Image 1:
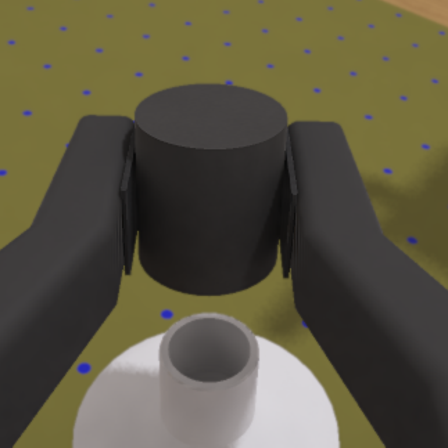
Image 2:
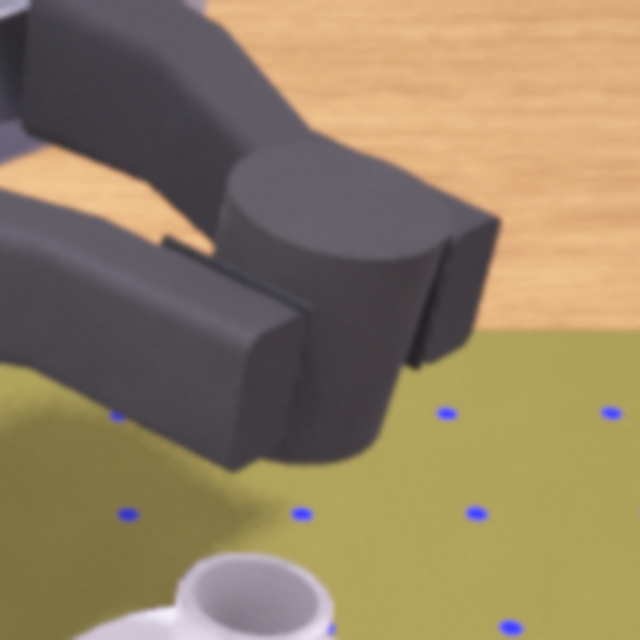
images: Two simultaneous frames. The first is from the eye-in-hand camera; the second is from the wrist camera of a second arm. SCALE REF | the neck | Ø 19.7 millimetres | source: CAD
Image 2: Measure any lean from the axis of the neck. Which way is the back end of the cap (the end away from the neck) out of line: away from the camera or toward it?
Toward it
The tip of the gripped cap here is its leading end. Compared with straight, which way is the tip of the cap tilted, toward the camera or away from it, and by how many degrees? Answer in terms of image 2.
Away from the camera, 2°
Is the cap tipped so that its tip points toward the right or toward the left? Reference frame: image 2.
Its tip points toward the left.
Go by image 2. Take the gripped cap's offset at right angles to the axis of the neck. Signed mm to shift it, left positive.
-1.5 mm
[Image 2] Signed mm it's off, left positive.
1.5 mm
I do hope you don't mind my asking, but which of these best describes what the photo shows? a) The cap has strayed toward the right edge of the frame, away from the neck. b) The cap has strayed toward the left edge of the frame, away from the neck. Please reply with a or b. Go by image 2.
b
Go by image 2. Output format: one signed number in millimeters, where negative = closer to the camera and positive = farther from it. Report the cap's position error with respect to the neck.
2.0
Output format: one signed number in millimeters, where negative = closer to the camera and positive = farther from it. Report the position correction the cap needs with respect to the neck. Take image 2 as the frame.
-2.0
